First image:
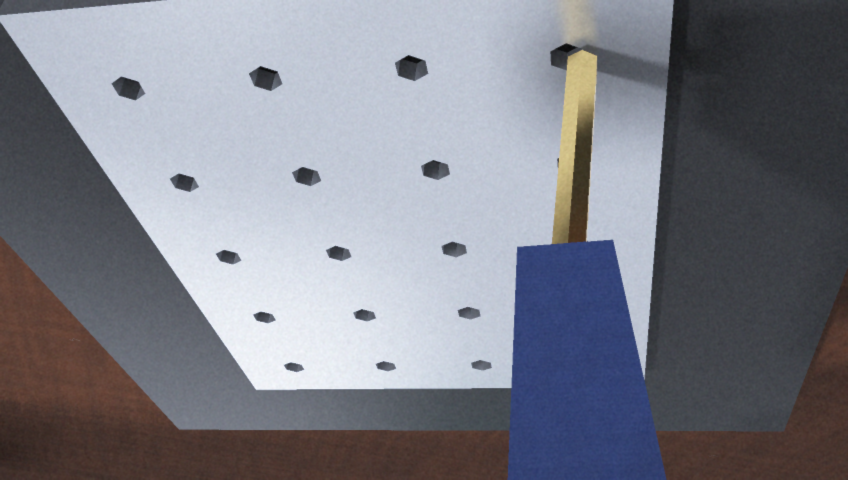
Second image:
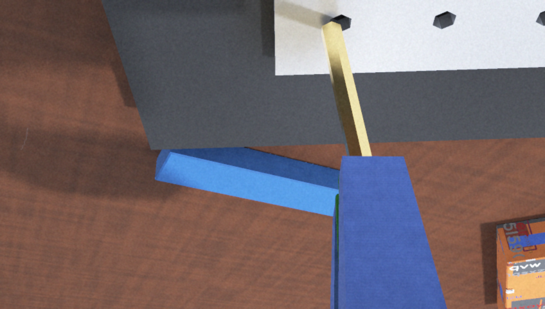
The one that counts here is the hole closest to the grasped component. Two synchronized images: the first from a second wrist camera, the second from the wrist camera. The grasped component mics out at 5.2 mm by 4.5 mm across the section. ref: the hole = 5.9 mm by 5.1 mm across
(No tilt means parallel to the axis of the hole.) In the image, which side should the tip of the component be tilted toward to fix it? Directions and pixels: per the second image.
Right
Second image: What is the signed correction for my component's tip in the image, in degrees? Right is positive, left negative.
4°
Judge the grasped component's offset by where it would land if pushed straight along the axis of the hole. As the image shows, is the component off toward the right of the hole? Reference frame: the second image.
No
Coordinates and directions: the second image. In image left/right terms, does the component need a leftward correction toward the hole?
No
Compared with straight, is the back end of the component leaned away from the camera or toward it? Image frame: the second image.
Away from the camera
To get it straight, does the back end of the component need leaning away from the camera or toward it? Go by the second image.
Toward the camera
